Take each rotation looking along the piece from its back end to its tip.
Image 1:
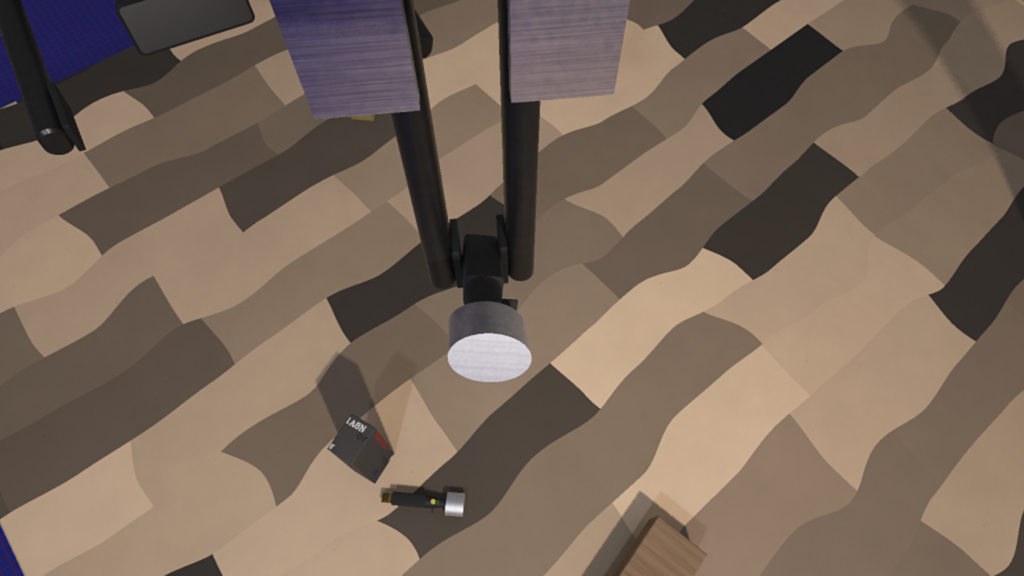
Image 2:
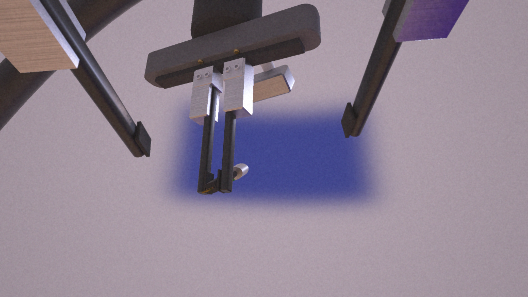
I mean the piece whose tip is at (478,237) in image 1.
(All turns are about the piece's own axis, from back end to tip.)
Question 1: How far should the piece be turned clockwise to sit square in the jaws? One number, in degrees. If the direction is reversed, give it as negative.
-11
